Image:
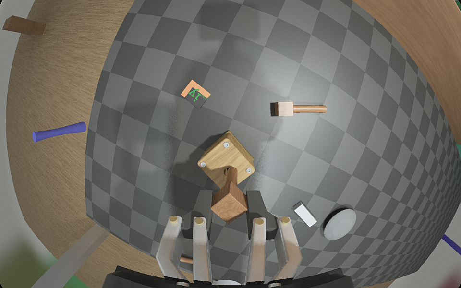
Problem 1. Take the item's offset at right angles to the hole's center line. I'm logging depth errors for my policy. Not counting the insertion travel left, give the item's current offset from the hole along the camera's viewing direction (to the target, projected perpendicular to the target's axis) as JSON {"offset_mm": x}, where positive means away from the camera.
{"offset_mm": -4.8}
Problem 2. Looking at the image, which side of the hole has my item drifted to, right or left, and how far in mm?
Right, 3.8 mm
